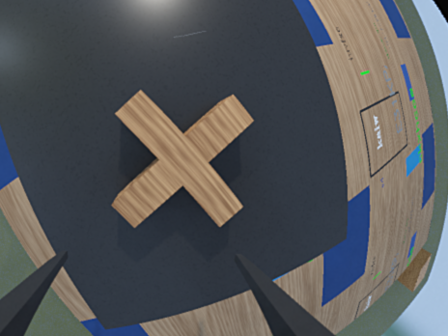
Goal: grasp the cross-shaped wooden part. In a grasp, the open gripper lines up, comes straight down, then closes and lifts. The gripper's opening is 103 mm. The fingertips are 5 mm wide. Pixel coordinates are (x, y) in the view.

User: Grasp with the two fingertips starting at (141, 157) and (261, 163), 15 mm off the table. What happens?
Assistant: It's held firmly, and lifts cleanly.
